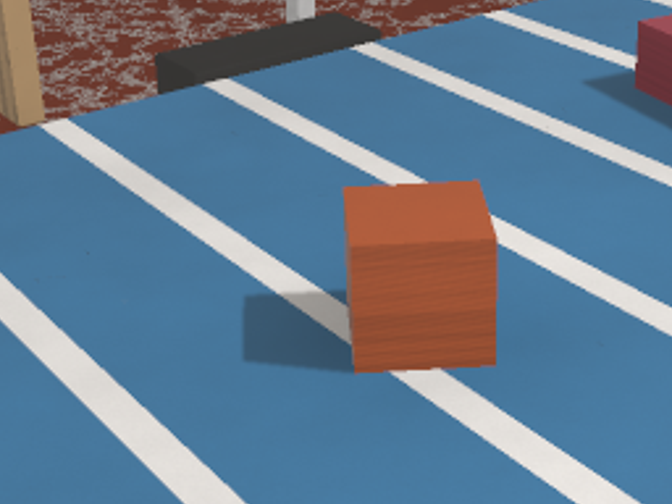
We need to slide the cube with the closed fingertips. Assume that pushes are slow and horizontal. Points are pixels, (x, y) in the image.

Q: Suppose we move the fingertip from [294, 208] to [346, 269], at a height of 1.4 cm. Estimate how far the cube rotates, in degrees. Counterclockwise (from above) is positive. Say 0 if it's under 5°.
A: 20
